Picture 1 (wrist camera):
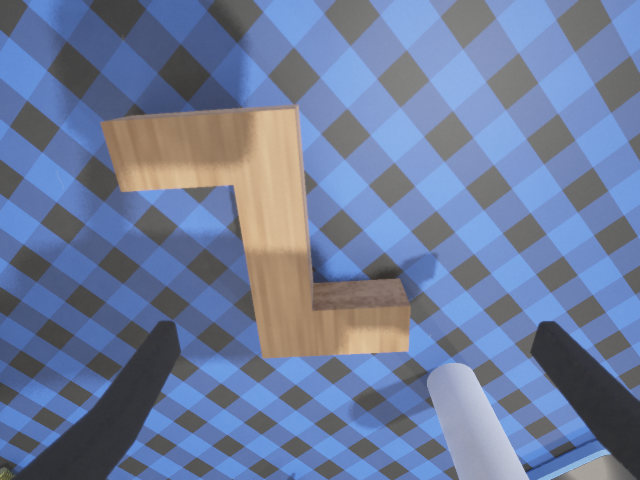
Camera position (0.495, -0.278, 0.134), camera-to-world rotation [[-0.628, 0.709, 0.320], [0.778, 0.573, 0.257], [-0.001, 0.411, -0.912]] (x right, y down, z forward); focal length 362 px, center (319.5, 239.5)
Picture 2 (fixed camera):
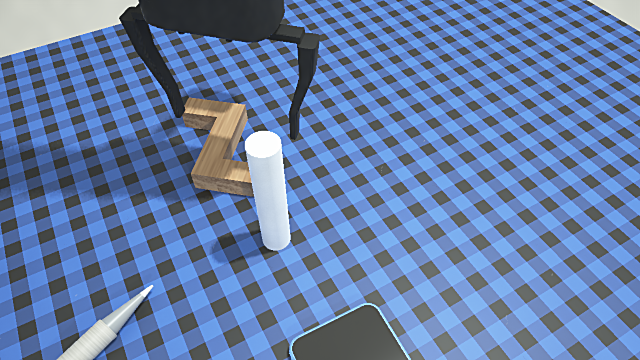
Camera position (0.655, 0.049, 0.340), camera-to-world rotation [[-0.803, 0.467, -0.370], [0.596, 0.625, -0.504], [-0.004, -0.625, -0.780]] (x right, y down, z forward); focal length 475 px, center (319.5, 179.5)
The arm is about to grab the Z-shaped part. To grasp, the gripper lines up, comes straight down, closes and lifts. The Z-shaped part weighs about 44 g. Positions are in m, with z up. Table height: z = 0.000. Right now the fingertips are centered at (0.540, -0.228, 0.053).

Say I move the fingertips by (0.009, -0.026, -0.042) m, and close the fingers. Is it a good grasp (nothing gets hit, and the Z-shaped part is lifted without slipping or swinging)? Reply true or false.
true
